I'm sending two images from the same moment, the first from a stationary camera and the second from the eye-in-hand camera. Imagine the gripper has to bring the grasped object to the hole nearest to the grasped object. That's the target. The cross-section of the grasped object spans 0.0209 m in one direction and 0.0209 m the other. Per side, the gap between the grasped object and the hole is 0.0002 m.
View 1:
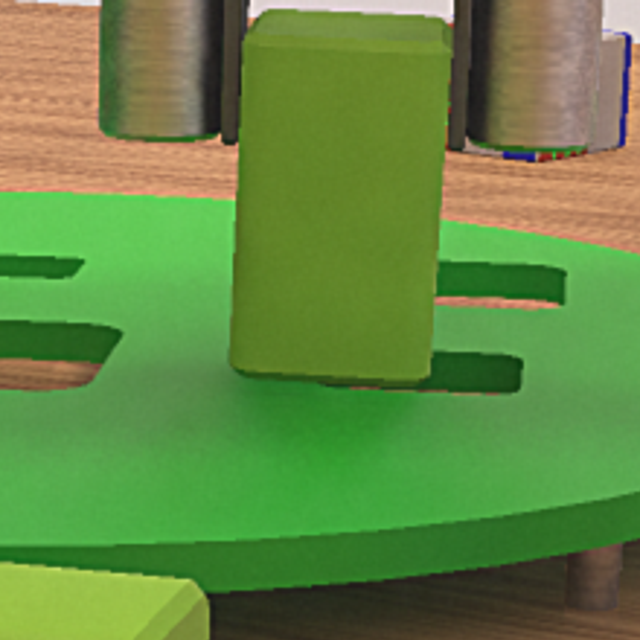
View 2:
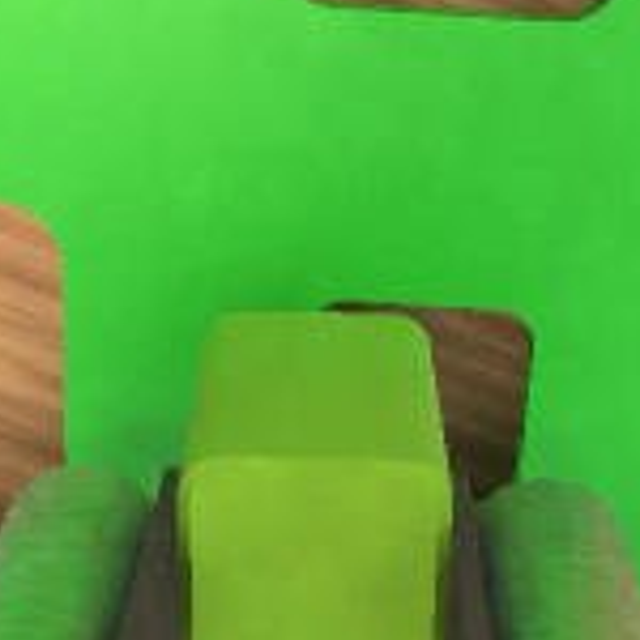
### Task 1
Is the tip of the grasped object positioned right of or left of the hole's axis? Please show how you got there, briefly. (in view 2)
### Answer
Tip at (315,413), hole at (415,412)
Gap along the axis ≈ 0.6 mm
Pushed straight in, it lands at (315,411)
Its miss has a component of 99.5 px left
Scale that way ≈ 10.53 px/mm
Offset = 99.5 / 10.53 = 9.4 mm
So: left
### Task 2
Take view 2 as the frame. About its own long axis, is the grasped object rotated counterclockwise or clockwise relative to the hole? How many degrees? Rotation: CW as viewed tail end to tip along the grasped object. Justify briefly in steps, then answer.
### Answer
Across its tip, its midline runs from (216,411) to (414,415)
Matched to the hole, that would run from (216,408) to (413,418)
So it's rolled about 2° counterclockwise
So: counterclockwise, 2 degrees
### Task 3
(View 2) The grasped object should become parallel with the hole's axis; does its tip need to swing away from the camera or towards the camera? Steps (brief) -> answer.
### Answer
If it were straight, the grasped object would be seen about 20° from end-on
It's seen about 22° from end-on
Its tail end leans 22 - 20 = 2° away from the camera, so its tip points towards the camera
So: away
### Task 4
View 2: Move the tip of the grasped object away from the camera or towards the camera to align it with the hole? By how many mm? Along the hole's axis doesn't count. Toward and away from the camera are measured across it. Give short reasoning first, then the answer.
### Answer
View 2: tip at (315,413), hole at (415,412)
View 1: tip at (331,361), hole at (421,370)
Let g be the gap along the axis, d the offset away from view 2's camera, and s the offset to the right in view 2
s ≈ -9.5 mm
In view 2 it looks -0.7 mm out along the axis: 0.35 g + 0.93 d + 0.08 s = -0.7
In view 1 it looks 0.6 mm out along the axis: 0.98 g - 0.21 d + 0.01 s = 0.6
Solving: g = 0.7 mm, d = -0.2 mm
So: away, 0.2 mm
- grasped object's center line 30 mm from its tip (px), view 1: (347,76)
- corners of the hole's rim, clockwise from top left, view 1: (328,346), (524,354), (520,396), (312,387)
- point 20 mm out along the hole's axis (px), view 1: (429,180)
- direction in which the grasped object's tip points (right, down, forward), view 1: [-0.03, 0.94, 0.34]
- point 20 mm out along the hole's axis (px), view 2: (421,495)
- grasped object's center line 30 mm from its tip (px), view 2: (313,557)
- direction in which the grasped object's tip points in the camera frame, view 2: [-0.02, -0.46, 0.89]
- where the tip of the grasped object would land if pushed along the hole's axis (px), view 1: (331,367)
